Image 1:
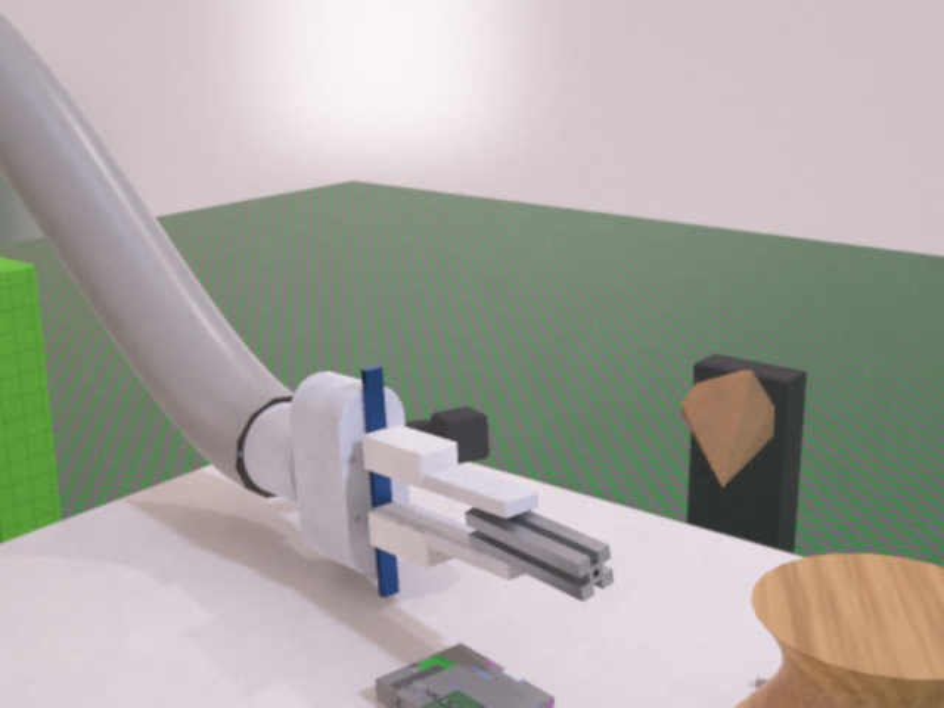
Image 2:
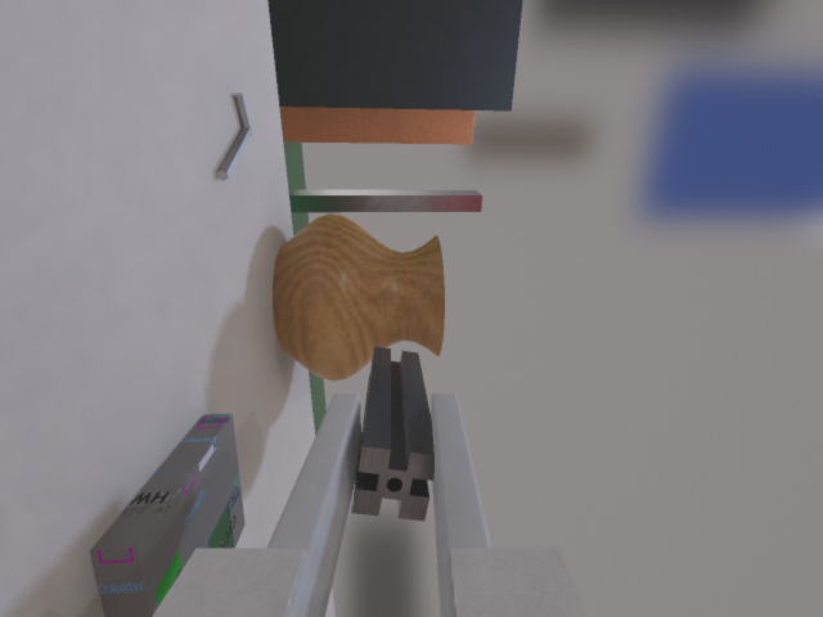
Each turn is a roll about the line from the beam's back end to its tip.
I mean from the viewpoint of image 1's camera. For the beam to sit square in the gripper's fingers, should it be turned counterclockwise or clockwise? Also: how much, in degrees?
clockwise, 10°

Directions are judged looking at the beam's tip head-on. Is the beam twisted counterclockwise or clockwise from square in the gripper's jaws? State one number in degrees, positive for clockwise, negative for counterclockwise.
-10

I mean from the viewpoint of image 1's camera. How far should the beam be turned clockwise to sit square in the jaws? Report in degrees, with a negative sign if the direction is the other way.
10

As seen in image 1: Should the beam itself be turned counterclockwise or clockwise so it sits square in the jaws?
clockwise
